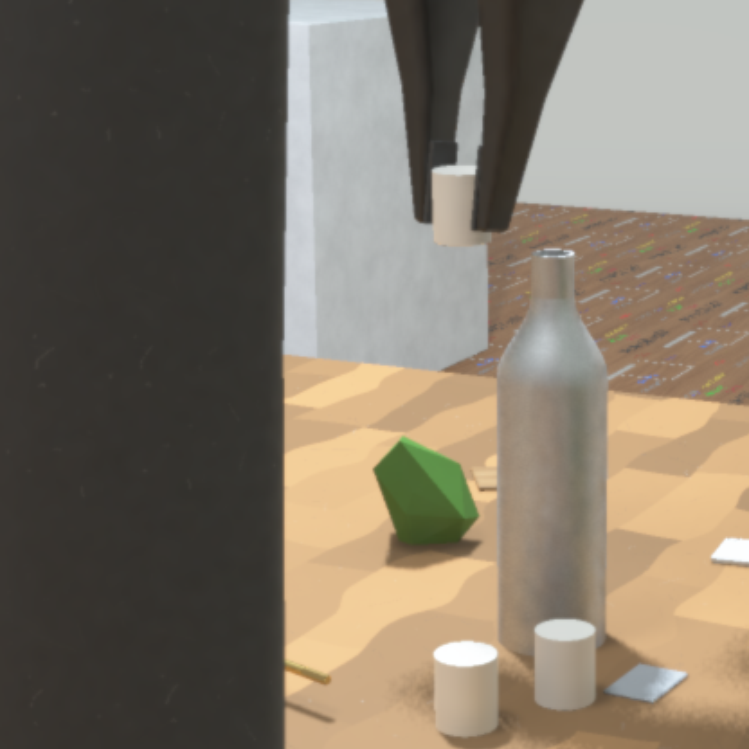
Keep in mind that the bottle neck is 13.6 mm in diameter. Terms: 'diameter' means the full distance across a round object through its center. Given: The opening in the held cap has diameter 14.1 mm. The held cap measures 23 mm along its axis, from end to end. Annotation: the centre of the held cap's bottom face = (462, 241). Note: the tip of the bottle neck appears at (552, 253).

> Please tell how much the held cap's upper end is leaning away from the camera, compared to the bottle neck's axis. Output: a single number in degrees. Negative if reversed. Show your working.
If it were straight, the held cap would be seen about 80° from end-on
It's seen about 78° from end-on
Its upper end leans 80 - 78 = 2° nearer to the camera, so its leading end points further from the camera
=> -2

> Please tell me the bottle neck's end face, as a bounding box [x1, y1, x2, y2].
[531, 249, 574, 256]

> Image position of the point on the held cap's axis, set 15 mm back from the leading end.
(461, 194)

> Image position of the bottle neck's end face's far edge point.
(552, 249)

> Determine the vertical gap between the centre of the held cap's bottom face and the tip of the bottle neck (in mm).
3.2 mm

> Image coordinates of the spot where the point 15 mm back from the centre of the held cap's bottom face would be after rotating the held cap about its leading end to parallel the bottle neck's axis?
(462, 193)

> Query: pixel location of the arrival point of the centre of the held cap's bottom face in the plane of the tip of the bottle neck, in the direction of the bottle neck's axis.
(463, 250)

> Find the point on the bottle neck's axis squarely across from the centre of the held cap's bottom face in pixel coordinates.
(552, 243)
